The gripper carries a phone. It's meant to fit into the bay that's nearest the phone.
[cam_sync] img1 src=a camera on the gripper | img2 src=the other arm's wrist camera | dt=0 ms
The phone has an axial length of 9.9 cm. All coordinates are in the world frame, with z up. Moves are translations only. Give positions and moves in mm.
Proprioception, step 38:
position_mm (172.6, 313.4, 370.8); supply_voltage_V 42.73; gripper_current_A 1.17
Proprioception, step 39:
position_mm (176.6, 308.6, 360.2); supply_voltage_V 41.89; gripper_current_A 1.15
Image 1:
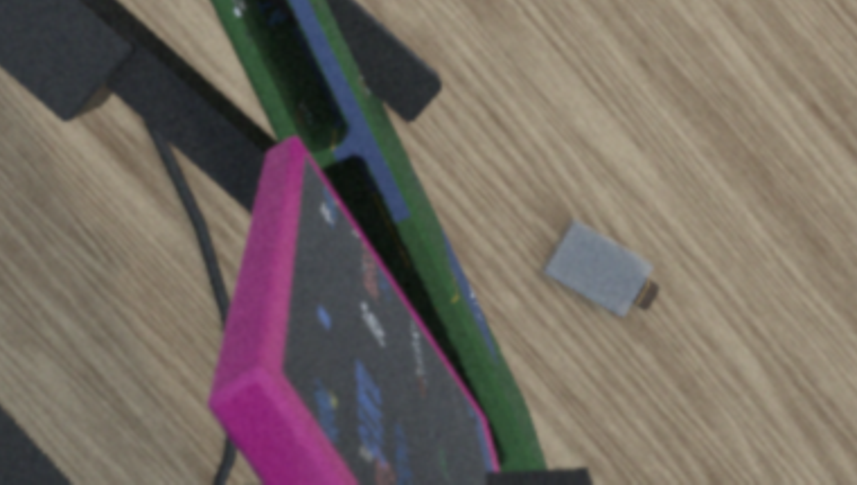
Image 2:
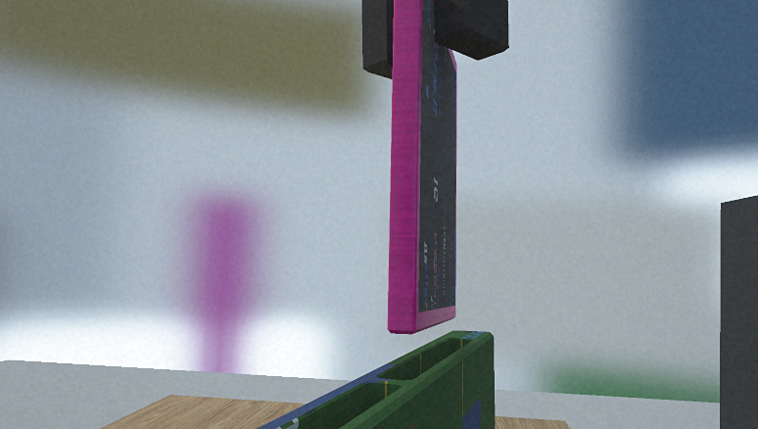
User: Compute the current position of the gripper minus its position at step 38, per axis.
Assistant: (4.0, -4.8, -10.6)
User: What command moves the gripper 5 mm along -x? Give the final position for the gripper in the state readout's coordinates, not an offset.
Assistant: (171.6, 308.6, 360.2)
